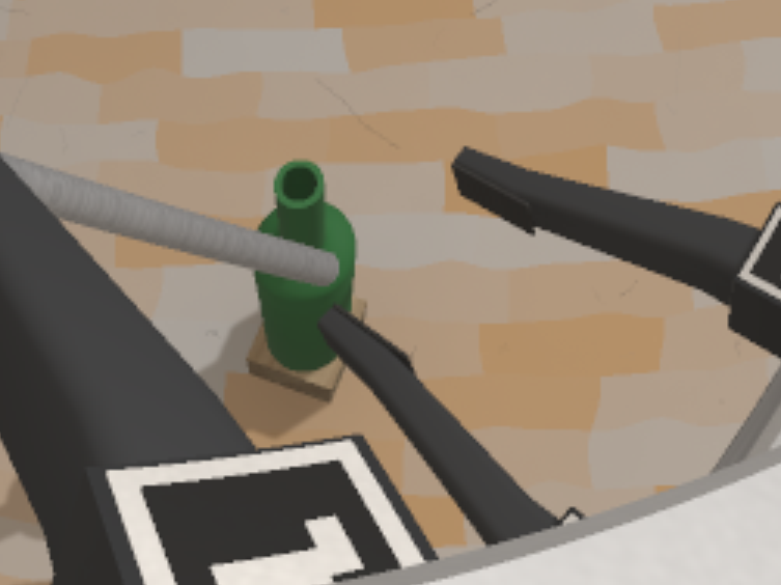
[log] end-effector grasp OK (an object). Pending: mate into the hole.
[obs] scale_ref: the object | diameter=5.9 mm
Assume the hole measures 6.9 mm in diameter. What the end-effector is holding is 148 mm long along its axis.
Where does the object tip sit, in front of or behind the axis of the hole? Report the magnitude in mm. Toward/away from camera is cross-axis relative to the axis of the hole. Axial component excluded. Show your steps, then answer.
Leading end at (324, 269), hole at (299, 183)
Gap along the axis ≈ 5.8 mm
Pushed straight in, it lands at (324, 278)
Its miss has a component of 97.2 px toward the viewer
Scale that way ≈ 5.26 px/mm
Offset = 97.2 / 5.26 = 18.5 mm
Answer: 18.5 mm in front
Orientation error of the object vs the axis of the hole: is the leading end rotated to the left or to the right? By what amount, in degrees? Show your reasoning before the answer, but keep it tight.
Leading end at (324, 269)
50 mm back along its center line: (151, 221)
If it were straight, that would be at (323, 159)
The difference has a component of 177.0 px to the left
At about 7.2 px/mm, that's 177.0 / 7.2 = 24.6 mm
Its back end leans asin(24.6 / 50) = 29° that way, so its leading end points to the right
Answer: 29° right
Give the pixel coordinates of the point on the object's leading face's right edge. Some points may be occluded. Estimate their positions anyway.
(339, 266)
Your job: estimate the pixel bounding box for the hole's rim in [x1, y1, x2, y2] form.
[281, 166, 317, 201]
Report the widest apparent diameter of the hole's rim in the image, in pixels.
37
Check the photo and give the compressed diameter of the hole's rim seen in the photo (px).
34
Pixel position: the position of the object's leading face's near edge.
(325, 286)
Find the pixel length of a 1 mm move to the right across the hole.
5.3
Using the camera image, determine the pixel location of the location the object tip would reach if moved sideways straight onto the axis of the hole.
(298, 172)
